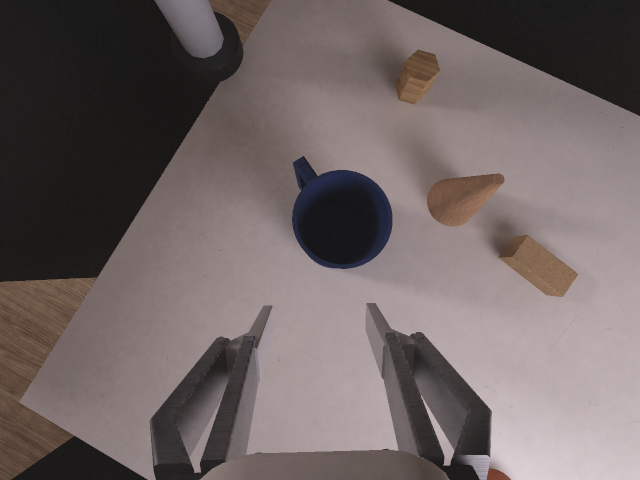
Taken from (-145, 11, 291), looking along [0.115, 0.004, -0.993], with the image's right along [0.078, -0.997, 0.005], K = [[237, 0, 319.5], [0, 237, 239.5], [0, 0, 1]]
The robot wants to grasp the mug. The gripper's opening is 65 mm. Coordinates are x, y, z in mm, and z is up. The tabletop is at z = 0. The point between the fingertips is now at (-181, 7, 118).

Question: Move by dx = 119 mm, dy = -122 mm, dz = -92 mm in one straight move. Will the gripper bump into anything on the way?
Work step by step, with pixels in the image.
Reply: Path of the gripper's tip: (319, 317) to (433, 202)
Height above the table: 118 mm to 27 mm
After 52 mm, a finger hits the mug at (322, 263).
Answer: Yes
